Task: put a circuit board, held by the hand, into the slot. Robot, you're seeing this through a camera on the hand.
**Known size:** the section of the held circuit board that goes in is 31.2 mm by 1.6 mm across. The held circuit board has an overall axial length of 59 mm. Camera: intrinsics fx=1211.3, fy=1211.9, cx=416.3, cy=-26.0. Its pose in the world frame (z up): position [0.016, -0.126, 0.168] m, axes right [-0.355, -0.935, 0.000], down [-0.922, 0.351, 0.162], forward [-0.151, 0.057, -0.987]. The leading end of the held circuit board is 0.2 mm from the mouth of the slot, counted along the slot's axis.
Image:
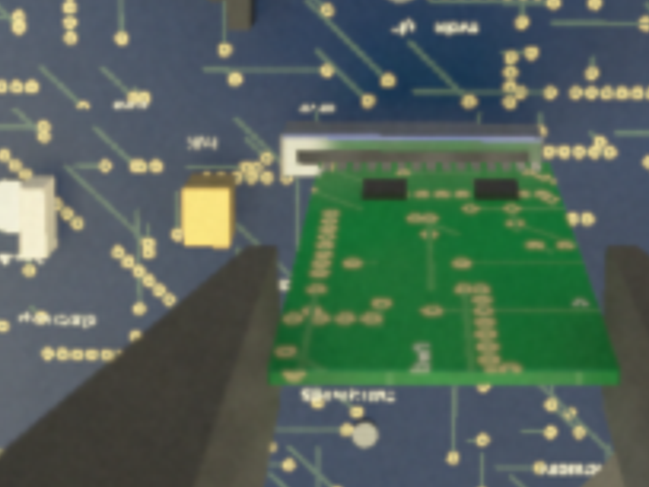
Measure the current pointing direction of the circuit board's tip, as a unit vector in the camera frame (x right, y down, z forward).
[0.00, -0.16, 0.99]
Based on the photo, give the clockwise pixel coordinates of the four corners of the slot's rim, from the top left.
(295, 149), (529, 151), (529, 167), (295, 164)
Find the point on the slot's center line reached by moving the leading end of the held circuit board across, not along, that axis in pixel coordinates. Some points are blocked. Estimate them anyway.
(412, 158)
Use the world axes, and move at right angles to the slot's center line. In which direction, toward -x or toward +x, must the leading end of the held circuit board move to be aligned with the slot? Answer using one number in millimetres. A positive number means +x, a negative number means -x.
2.1
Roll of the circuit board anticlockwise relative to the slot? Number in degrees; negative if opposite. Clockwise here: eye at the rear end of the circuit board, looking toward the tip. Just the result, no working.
1
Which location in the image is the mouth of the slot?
(412, 158)
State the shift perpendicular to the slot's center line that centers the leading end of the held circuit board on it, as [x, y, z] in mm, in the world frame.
[2.1, 2.3, 0.0]
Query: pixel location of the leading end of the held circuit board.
(434, 166)
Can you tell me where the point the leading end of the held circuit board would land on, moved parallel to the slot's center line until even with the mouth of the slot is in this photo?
(434, 166)
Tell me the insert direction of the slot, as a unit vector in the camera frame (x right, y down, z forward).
[0.00, -0.16, 0.99]
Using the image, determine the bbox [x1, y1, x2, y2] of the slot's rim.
[295, 149, 529, 167]
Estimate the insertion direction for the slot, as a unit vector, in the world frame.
[0.00, 0.00, -1.00]
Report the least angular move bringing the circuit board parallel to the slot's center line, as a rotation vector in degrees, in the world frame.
[0, 0, 0]
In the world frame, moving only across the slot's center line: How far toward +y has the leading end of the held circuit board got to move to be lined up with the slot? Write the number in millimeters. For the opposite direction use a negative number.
2.3
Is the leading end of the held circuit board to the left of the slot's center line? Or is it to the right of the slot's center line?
right
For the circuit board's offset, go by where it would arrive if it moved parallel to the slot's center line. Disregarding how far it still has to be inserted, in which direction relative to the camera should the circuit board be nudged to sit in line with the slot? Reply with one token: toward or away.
toward
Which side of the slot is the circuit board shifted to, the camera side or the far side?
The far side, 1.2 mm.
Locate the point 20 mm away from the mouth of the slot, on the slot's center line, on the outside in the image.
(411, 210)
